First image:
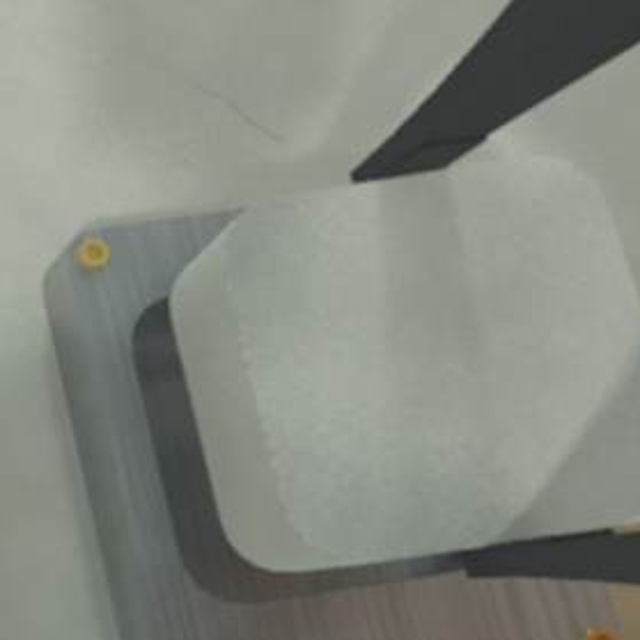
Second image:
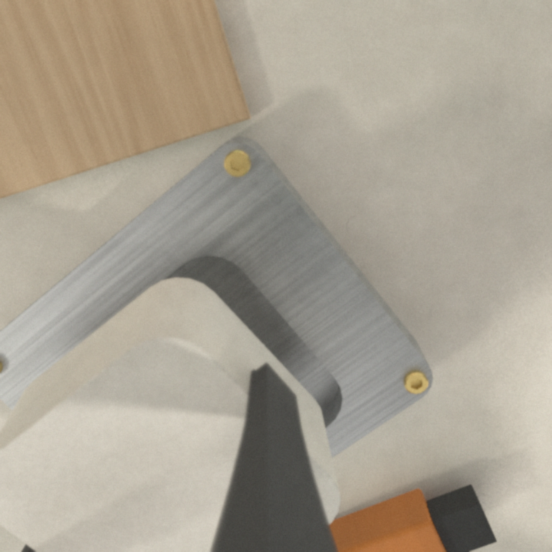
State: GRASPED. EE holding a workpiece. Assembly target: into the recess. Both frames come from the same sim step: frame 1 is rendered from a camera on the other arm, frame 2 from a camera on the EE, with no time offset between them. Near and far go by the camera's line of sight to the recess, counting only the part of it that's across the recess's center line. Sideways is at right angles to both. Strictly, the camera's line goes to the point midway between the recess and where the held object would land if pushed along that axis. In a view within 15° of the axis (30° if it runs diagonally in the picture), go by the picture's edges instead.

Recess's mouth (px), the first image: [309, 430]
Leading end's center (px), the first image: [362, 391]
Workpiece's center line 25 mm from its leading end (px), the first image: [433, 360]
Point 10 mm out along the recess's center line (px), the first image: [337, 419]
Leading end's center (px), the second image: [175, 415]
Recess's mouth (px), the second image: [203, 389]
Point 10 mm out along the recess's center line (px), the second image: [198, 408]
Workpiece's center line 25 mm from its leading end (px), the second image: [164, 483]
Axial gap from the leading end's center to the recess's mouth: 14.0 mm
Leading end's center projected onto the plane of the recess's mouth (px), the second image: [183, 388]
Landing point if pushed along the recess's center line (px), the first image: [322, 407]
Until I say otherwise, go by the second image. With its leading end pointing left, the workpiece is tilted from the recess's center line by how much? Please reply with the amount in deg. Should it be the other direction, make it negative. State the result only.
5.5
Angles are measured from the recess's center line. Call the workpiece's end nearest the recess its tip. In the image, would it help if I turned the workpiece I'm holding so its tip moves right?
Yes
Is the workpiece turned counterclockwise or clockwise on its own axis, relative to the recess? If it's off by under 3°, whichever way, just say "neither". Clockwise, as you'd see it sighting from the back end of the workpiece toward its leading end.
neither
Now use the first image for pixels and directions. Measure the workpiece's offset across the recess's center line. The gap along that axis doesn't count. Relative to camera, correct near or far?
Near
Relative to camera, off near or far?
Far
